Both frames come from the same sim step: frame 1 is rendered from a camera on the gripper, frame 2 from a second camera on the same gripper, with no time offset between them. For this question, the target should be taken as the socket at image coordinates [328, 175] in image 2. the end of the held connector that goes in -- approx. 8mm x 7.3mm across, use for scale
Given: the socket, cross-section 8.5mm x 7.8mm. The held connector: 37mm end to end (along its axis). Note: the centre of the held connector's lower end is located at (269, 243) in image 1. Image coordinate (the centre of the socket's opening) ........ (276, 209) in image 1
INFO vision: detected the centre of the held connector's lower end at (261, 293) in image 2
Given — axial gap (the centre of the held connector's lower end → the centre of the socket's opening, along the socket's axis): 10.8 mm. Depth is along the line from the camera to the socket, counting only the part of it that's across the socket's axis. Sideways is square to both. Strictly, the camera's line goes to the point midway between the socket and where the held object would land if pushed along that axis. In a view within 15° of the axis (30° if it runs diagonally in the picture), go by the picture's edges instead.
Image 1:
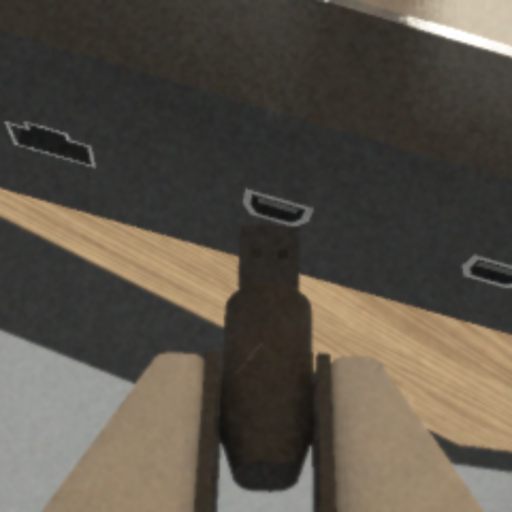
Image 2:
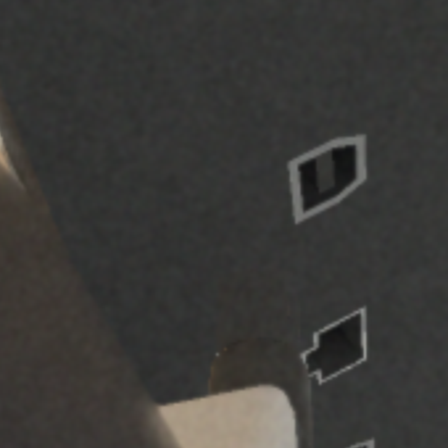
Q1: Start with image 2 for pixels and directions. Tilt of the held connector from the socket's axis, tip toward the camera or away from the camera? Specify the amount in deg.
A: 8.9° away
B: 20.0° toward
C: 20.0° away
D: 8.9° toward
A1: C

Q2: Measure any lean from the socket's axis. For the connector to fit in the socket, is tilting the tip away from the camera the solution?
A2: No

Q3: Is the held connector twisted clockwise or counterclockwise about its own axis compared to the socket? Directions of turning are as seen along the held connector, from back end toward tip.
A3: counterclockwise

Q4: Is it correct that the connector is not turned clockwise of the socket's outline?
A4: Yes

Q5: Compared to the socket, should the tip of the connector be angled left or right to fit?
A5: Left.

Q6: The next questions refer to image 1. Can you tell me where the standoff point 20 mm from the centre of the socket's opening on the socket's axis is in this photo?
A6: (243, 328)

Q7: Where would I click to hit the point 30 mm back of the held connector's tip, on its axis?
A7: (266, 422)

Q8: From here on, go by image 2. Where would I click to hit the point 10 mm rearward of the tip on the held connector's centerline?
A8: (261, 358)

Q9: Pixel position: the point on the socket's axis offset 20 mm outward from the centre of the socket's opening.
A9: (422, 289)

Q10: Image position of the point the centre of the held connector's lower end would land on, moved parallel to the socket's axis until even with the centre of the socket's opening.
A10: (216, 230)

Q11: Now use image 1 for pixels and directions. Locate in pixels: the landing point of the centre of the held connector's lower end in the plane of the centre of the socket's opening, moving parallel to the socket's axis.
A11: (288, 173)
